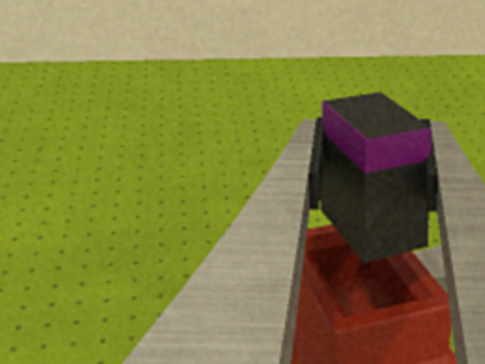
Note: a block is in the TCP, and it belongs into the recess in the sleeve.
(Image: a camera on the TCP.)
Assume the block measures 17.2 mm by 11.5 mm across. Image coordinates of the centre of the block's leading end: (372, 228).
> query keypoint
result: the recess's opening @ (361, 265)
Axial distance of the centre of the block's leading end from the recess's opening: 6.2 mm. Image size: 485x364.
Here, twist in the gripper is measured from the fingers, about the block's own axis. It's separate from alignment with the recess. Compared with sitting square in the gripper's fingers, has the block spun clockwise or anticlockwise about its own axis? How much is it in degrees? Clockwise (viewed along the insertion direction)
27° anticlockwise

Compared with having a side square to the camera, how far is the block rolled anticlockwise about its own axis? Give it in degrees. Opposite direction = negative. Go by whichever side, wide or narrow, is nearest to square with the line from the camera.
27

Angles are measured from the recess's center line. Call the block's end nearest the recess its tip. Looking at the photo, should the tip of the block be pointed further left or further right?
It should be pointed further left.

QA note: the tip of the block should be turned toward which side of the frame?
Left

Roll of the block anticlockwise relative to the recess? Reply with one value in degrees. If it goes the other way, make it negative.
2

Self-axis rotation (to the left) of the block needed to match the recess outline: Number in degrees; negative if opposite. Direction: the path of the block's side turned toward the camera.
2

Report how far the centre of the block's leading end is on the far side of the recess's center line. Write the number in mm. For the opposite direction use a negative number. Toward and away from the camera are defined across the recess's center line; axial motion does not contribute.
1.3
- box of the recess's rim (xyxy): [308, 230, 419, 308]
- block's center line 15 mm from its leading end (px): (373, 144)
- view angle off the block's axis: 60°
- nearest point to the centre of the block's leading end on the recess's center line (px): (363, 232)
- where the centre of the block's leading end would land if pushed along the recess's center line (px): (369, 262)
